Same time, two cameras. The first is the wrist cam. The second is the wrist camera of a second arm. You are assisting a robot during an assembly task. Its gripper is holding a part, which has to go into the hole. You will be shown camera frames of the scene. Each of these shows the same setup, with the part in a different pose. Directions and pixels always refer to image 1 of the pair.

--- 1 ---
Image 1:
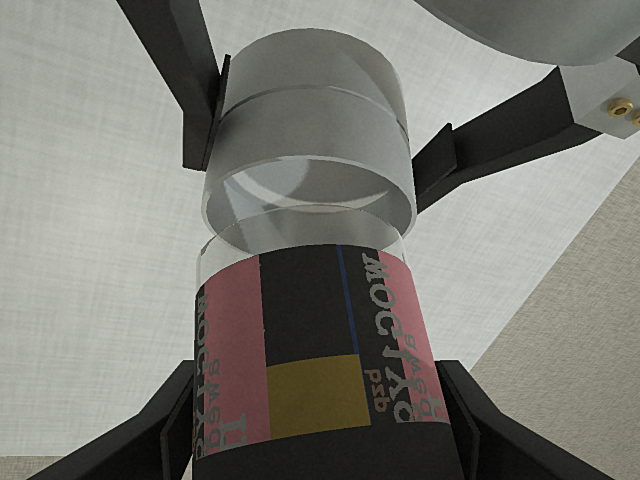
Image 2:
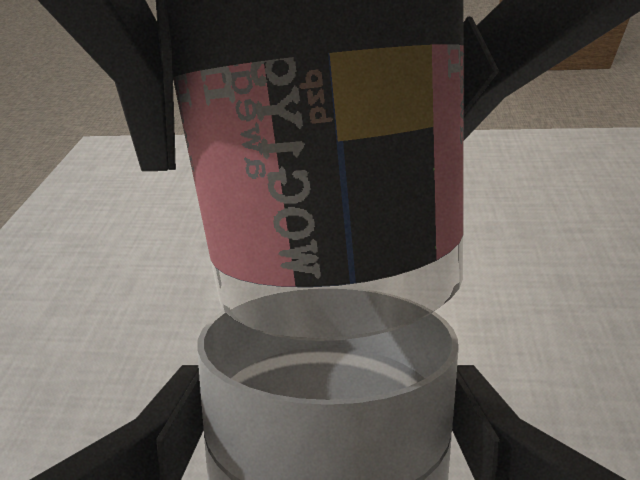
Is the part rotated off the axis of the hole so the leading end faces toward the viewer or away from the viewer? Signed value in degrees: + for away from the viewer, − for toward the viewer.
3
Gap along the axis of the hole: 0.014 m

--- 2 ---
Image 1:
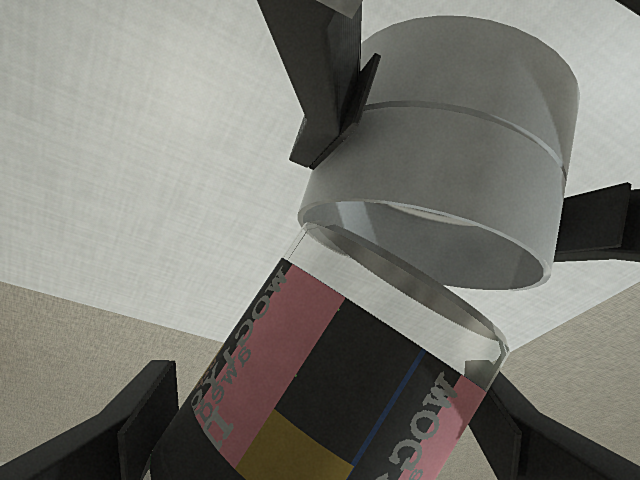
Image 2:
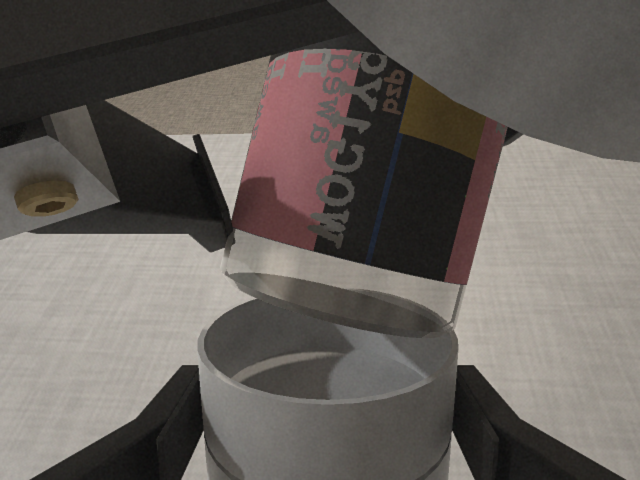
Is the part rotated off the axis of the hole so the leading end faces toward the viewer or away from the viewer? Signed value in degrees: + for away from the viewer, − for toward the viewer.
-5
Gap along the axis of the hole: 0.009 m

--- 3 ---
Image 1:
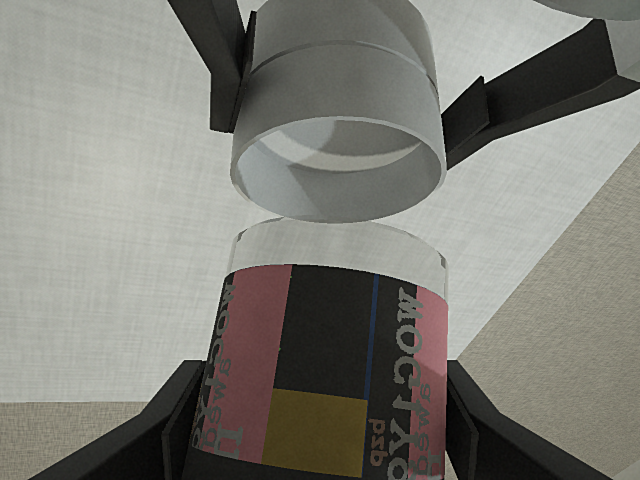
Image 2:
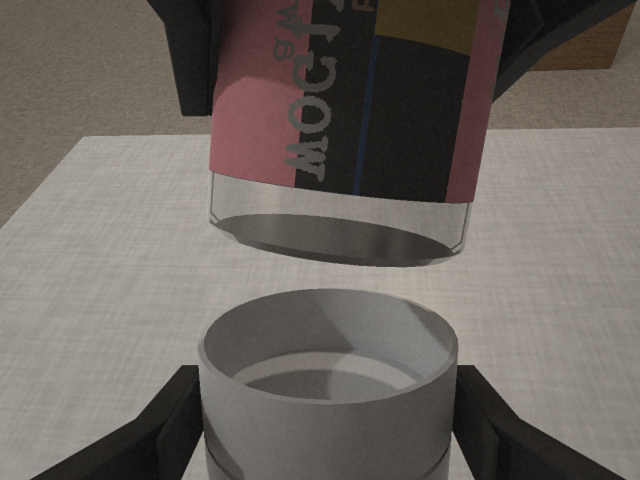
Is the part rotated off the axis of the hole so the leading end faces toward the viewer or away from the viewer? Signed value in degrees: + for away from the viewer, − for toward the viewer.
0
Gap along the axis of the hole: 0.027 m

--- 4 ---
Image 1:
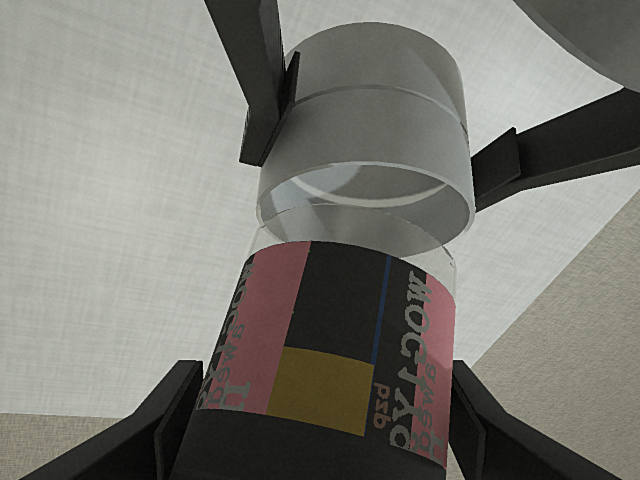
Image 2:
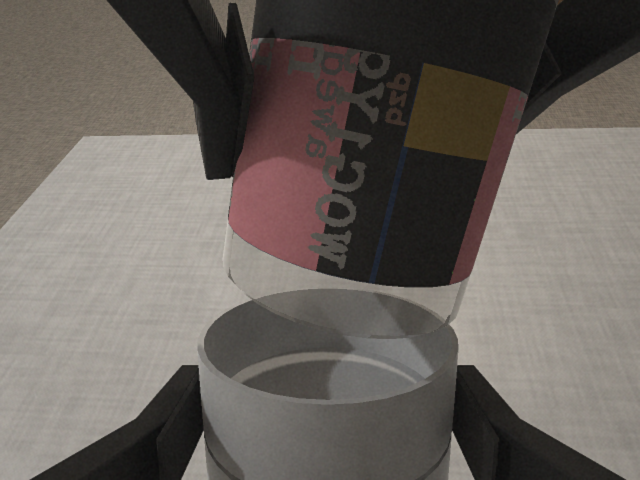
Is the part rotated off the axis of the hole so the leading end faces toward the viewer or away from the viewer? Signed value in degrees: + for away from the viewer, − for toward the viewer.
8
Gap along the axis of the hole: 0.014 m

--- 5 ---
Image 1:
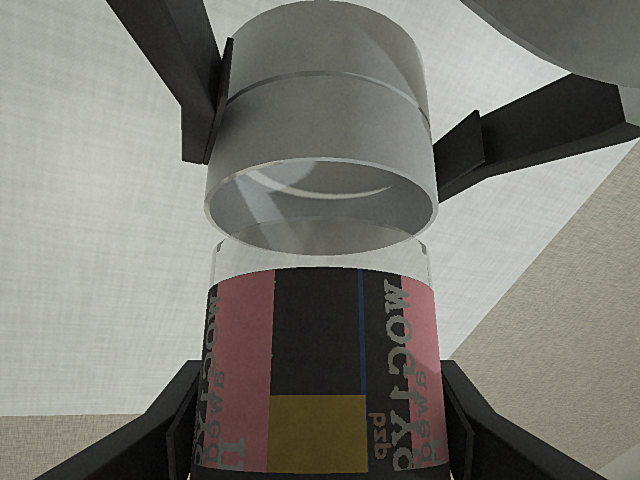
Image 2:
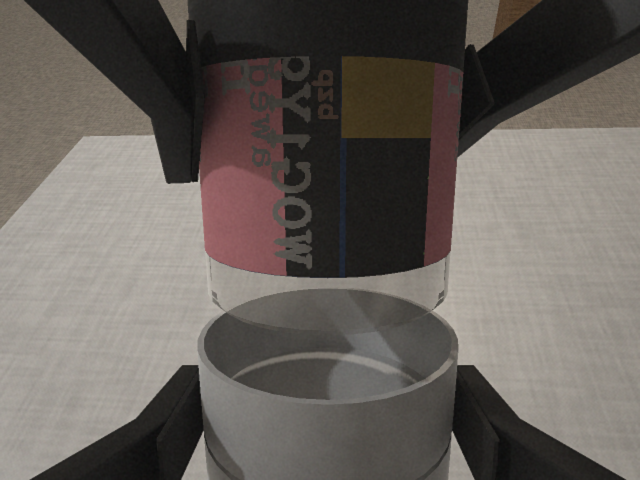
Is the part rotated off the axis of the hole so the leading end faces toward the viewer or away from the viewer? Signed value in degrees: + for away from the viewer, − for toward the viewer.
0
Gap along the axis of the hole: 0.012 m
